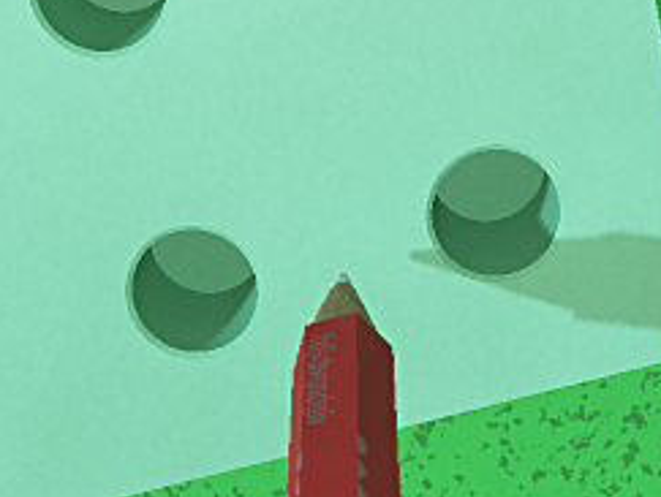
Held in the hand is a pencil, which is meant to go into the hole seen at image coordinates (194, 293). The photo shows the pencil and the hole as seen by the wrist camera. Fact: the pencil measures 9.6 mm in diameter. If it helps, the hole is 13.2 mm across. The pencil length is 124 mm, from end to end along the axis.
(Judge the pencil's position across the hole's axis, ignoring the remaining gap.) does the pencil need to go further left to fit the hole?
yes
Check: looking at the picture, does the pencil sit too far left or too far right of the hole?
Too far right
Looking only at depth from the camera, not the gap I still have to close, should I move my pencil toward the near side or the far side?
Toward the far side.
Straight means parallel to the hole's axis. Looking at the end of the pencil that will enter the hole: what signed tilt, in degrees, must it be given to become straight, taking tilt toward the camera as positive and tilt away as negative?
-4°
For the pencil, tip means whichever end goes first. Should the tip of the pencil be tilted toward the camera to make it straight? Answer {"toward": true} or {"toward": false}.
{"toward": false}
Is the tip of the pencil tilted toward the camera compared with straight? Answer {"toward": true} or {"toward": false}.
{"toward": true}
